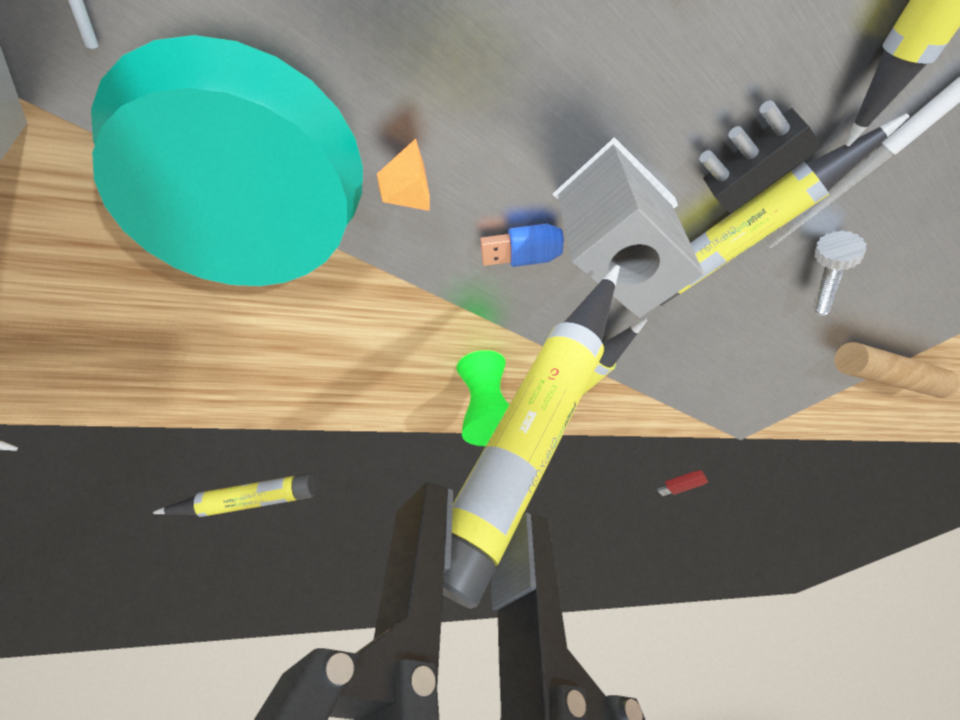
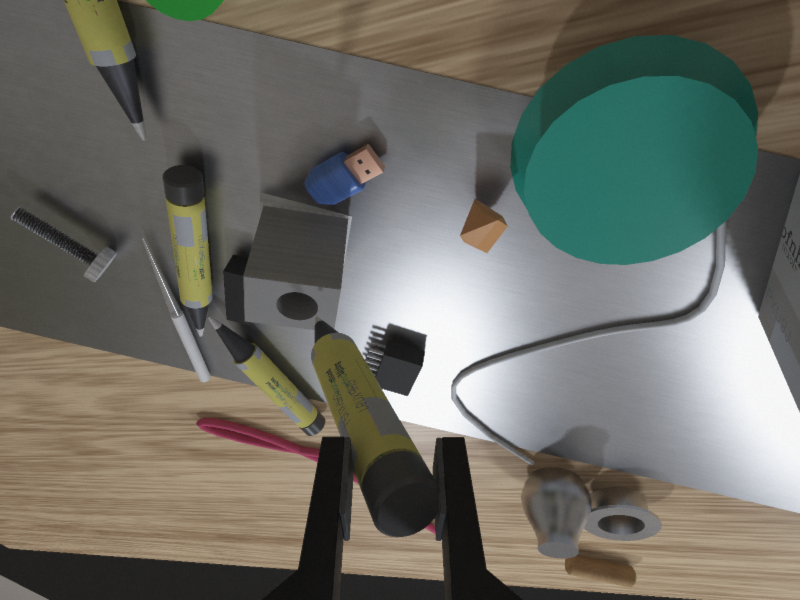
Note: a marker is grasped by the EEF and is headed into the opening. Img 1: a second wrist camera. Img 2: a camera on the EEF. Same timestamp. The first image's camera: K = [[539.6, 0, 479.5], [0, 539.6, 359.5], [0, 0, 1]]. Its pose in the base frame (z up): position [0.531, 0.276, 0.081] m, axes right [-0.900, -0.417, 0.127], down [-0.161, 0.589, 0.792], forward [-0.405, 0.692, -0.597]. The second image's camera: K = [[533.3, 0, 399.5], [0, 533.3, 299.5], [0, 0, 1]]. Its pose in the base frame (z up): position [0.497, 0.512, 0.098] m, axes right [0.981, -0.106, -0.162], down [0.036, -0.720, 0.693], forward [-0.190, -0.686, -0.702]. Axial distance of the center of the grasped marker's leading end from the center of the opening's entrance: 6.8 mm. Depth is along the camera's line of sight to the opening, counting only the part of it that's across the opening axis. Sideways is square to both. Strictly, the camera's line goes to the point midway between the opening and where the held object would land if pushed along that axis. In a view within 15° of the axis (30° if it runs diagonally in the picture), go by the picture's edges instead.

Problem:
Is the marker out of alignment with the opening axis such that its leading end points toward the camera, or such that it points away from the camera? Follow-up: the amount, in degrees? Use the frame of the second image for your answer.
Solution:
Away, 28°

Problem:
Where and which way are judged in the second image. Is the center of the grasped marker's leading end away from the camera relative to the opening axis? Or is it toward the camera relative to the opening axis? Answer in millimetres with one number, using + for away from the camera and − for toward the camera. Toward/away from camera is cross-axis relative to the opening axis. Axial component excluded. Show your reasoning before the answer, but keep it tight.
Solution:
The second image: leading end at (317, 318), opening at (297, 306)
The first image: leading end at (617, 267), opening at (634, 265)
Let g be the gap along the axis, d the offset away from the second image's camera, and s the offset to the right in the second image
s ≈ 8.6 mm
In the second image it looks 3.4 mm out along the axis: 0.74 g + 0.67 d - 0.02 s = 3.4
In the first image it looks -5.2 mm across the axis (right is positive): 0.94 d - 0.35 s = -5.2
Solving: g = 6.9 mm, d = -2.3 mm
Final answer: -2.3

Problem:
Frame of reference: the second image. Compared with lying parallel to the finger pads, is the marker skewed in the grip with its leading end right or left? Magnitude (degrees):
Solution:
Left, 18°

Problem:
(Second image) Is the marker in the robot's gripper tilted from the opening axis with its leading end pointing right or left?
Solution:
Left
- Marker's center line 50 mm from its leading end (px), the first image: (554, 385)
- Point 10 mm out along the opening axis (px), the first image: (640, 283)
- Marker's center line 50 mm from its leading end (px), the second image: (345, 377)
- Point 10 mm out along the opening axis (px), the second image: (294, 324)
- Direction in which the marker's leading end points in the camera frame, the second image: [-0.32, -0.35, 0.88]
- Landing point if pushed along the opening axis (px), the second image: (318, 306)
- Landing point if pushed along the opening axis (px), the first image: (613, 254)

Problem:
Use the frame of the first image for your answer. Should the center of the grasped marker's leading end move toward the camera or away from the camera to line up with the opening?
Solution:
Away
